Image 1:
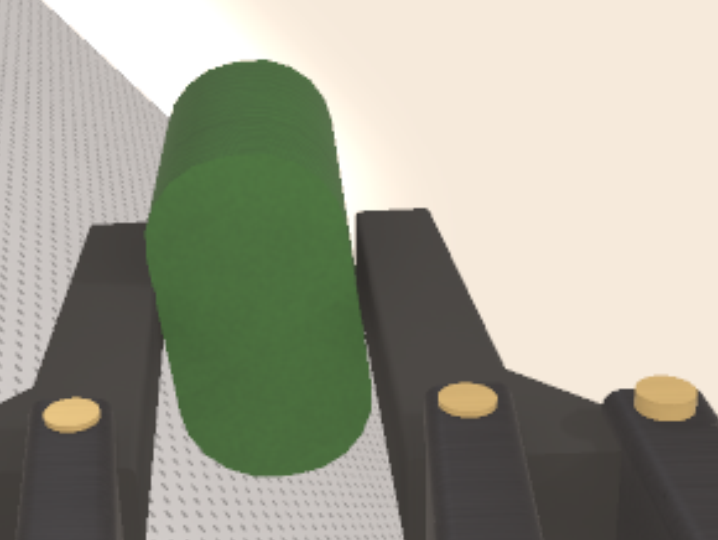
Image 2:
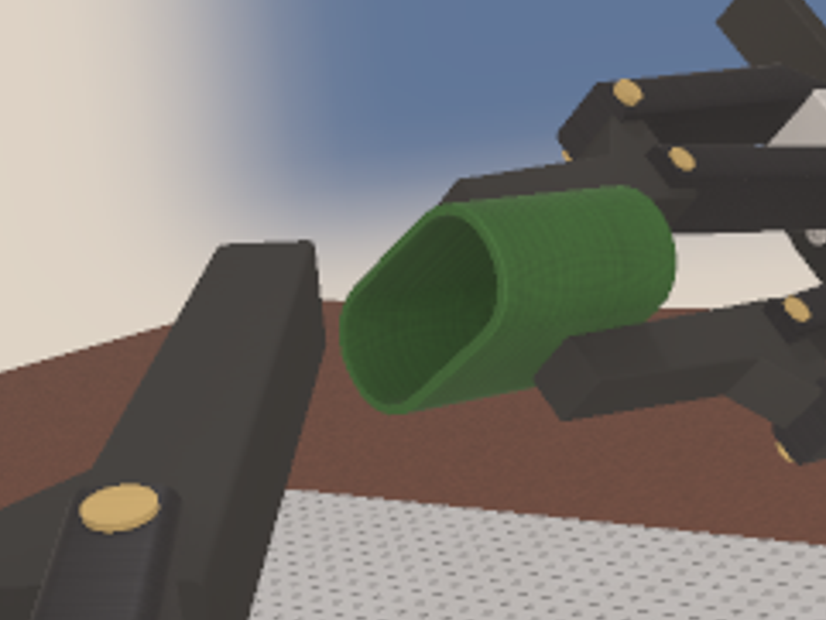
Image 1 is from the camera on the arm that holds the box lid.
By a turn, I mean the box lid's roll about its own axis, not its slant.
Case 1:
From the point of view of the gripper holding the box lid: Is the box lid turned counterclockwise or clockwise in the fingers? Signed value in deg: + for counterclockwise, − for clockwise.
+7
